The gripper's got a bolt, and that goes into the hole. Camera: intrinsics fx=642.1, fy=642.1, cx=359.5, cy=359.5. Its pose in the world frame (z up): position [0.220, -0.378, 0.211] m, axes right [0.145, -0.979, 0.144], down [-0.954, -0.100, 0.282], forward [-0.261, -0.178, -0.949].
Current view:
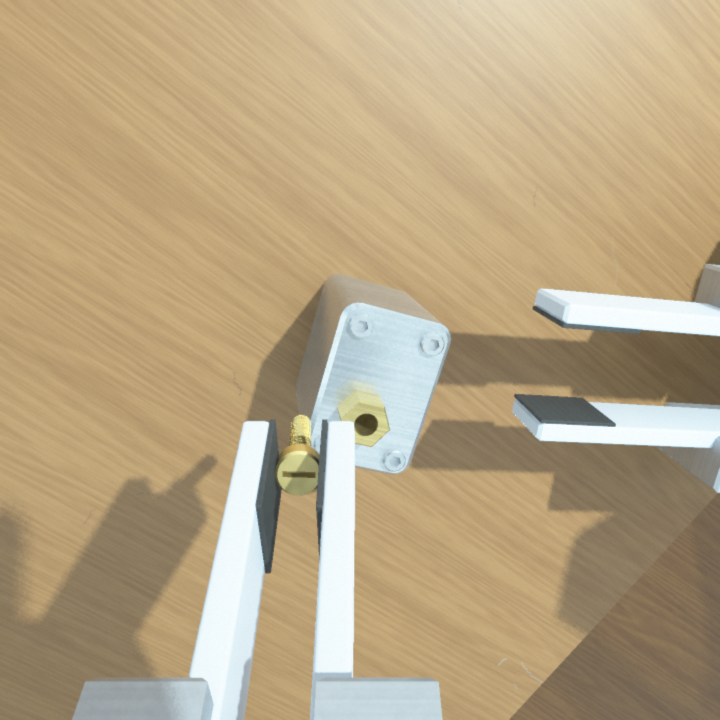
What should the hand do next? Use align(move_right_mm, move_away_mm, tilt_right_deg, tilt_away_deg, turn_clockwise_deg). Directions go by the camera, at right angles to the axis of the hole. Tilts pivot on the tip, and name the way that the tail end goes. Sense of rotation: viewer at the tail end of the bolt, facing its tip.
align(15.8, 6.4, 3, 6, 0)
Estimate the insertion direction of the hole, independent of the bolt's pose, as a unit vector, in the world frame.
[0.00, 0.00, -1.00]
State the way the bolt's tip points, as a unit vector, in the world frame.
[-0.07, -0.08, -0.99]
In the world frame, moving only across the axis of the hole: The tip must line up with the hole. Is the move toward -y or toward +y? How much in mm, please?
17.0 mm -y
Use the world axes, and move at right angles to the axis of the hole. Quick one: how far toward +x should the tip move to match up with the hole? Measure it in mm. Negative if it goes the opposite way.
0.1
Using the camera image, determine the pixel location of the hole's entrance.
(366, 424)
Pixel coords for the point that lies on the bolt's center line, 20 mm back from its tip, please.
(300, 451)
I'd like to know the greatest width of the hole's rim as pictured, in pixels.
25
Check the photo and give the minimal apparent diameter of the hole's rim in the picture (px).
22
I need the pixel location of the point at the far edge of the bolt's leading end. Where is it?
(303, 432)
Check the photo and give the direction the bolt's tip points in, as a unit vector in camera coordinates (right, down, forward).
[-0.08, -0.20, 0.98]
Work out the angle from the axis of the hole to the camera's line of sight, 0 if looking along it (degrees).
24
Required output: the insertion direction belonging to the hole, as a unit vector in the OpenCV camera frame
[-0.14, -0.28, 0.95]
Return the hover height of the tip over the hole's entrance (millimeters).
3.0
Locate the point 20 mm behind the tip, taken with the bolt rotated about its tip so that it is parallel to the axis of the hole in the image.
(306, 458)
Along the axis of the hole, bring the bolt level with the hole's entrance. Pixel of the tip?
(300, 419)
